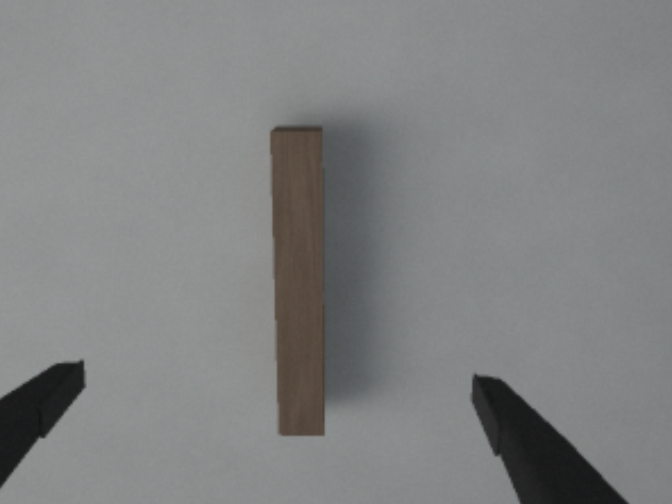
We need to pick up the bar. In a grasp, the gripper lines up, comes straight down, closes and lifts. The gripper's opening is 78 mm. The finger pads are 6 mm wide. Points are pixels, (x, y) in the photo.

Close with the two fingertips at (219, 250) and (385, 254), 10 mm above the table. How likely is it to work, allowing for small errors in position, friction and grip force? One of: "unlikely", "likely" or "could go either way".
likely
